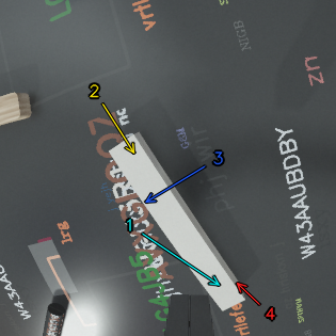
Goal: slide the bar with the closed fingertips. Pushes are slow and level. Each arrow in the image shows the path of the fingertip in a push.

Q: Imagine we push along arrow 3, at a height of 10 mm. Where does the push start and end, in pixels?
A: From [204, 166] to [146, 201]

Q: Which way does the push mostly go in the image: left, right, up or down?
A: left

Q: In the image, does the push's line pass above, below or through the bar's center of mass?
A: Above it

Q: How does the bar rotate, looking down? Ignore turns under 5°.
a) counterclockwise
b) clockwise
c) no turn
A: a
